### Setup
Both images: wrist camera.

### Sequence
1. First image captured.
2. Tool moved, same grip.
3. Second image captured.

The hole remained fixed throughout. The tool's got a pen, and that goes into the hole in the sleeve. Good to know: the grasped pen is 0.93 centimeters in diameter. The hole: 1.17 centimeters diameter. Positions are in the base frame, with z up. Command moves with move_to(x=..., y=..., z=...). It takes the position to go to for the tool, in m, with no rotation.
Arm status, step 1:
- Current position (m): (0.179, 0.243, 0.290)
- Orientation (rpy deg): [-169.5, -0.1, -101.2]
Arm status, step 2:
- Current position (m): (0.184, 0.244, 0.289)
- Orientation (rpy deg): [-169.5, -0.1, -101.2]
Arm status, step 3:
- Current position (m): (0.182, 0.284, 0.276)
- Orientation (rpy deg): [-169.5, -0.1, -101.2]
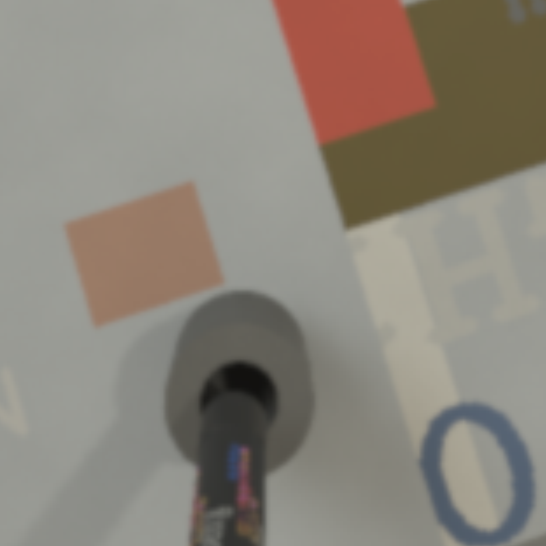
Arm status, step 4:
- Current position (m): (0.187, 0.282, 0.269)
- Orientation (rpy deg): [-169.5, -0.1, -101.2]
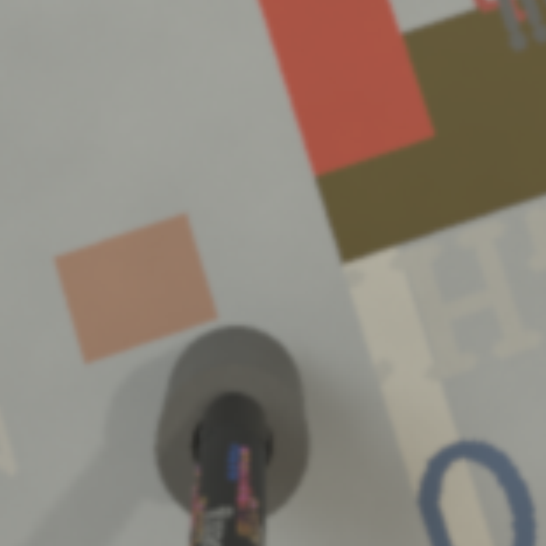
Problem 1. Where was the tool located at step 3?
(0.182, 0.284, 0.276)
